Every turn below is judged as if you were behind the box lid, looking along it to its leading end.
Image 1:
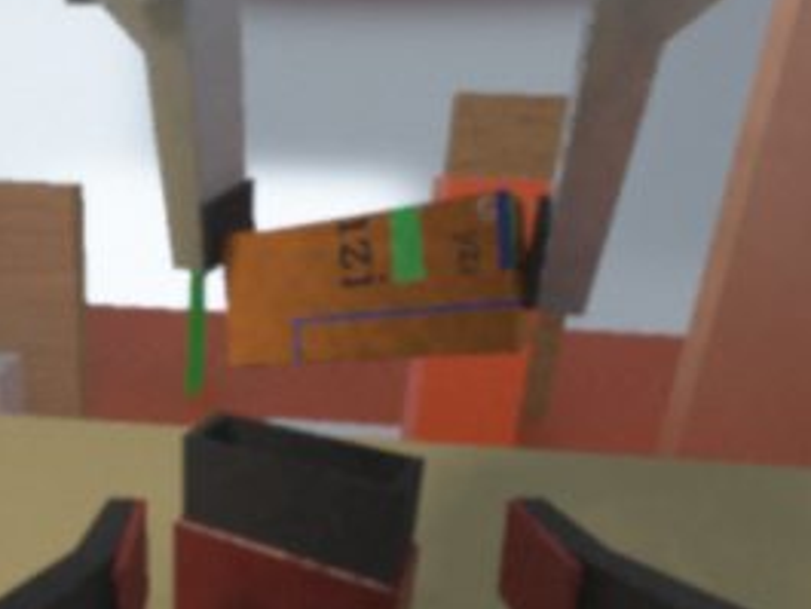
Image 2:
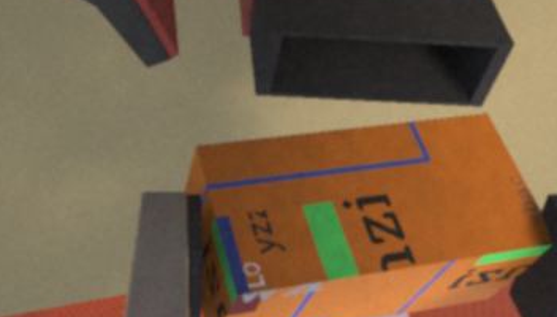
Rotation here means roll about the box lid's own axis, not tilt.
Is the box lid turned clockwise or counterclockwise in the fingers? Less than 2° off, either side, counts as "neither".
Clockwise
